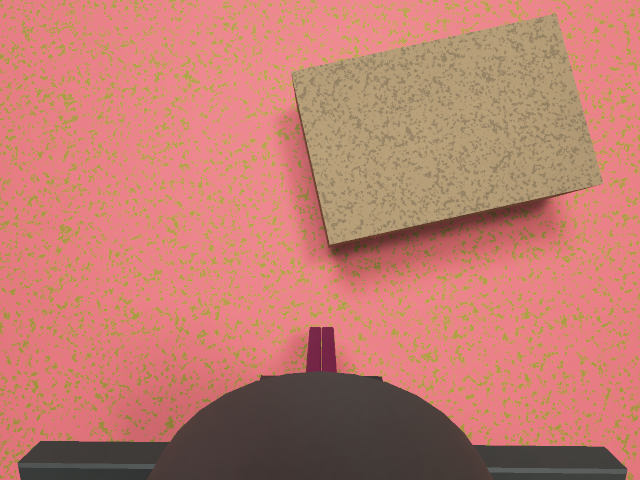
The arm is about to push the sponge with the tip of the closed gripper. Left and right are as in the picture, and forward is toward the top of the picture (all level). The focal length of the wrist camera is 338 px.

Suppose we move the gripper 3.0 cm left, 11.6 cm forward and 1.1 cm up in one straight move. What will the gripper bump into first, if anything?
Nothing

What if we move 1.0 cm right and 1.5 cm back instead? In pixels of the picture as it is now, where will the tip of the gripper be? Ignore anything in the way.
(348, 377)
